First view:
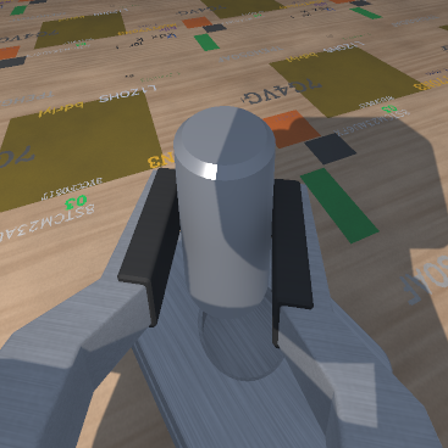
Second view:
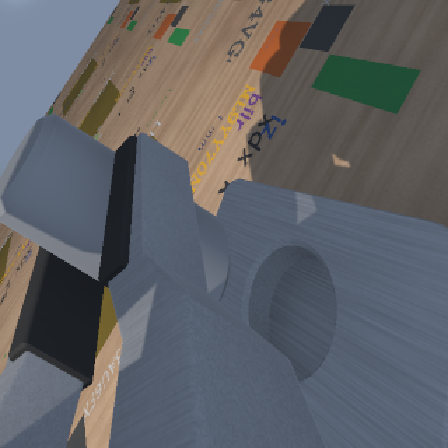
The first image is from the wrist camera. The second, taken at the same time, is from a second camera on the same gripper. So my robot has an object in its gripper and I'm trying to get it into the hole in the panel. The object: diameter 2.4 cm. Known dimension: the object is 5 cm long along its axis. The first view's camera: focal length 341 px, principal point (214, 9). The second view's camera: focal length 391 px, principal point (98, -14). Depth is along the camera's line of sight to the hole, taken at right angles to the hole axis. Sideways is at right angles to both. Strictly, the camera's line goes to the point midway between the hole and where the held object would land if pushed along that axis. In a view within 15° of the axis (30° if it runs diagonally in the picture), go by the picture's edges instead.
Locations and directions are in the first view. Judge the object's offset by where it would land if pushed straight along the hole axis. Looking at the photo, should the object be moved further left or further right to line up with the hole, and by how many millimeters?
Further right, 4.7 mm
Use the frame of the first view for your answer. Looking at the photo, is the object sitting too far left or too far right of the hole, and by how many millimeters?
Too far left, 4.7 mm
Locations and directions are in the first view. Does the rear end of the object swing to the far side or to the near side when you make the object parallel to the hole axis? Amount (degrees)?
far side, 1.2°
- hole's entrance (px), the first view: (243, 318)
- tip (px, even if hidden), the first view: (226, 273)
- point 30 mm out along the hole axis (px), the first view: (243, 249)
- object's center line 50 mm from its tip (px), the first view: (224, 133)
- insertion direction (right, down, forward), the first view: [0.03, 0.94, 0.33]
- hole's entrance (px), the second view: (284, 303)
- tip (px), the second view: (200, 270)
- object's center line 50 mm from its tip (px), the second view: (19, 158)
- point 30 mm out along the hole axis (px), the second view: (179, 236)
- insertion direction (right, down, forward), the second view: [0.83, 0.56, 0.07]
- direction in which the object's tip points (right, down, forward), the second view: [0.82, 0.56, 0.09]
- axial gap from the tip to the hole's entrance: 20.4 mm
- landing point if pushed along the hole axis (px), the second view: (270, 314)
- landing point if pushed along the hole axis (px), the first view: (228, 318)
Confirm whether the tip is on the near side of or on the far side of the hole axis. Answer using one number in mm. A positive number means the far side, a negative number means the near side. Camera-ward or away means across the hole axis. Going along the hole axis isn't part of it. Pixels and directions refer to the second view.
3.0
